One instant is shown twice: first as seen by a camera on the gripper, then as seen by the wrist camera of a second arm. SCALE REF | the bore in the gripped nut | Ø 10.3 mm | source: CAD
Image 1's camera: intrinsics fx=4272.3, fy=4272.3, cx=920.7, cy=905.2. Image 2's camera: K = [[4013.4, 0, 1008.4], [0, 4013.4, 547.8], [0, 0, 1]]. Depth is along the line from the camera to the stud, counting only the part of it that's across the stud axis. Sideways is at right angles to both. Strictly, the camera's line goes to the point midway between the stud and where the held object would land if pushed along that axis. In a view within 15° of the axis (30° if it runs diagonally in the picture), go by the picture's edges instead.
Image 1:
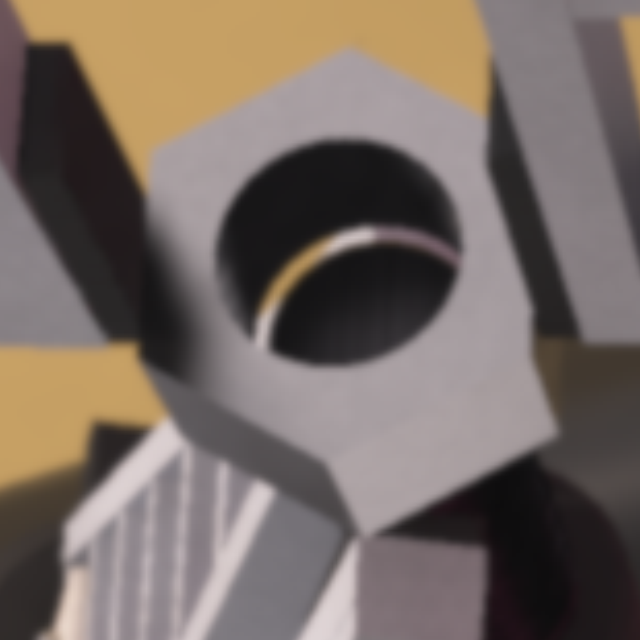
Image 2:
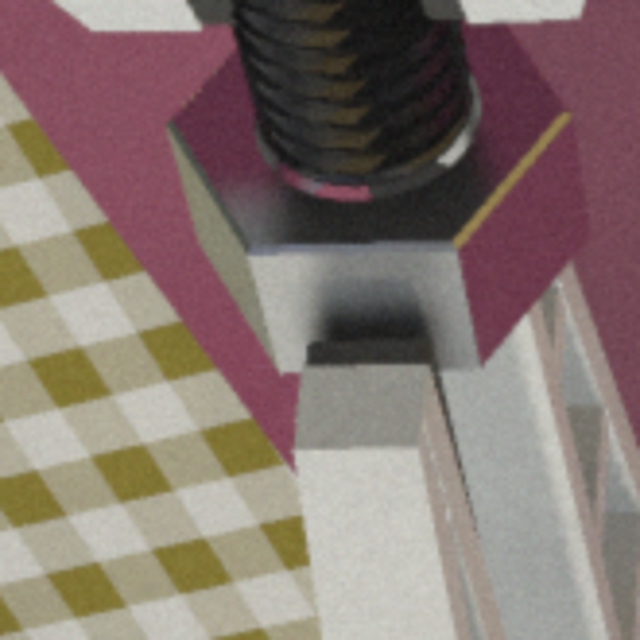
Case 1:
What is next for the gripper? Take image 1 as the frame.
It's lined up and straight, so slide it straight on.

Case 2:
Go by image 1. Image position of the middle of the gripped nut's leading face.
(375,338)

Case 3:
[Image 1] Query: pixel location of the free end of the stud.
(376,339)

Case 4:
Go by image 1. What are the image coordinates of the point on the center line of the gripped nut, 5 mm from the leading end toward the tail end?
(354,288)

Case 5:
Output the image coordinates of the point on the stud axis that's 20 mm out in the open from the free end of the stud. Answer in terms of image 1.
(285,119)

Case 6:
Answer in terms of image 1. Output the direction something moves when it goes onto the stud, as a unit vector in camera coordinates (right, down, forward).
[0.05, 0.29, 0.95]

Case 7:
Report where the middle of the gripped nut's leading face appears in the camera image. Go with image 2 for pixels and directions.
(367,115)

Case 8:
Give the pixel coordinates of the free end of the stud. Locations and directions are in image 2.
(367,112)

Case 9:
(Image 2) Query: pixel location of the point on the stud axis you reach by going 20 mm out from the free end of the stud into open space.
(432,390)

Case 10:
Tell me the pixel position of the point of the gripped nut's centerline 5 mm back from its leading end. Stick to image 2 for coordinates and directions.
(384,189)

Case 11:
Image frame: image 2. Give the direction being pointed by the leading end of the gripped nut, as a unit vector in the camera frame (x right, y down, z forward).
[-0.03, -0.60, -0.80]

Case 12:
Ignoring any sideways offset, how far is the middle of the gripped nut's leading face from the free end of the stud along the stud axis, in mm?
0.2 mm

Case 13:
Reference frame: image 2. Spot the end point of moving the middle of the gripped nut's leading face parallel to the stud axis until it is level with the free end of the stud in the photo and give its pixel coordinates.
(366,112)

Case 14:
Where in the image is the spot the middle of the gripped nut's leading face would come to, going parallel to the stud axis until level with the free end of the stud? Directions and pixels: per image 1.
(376,340)
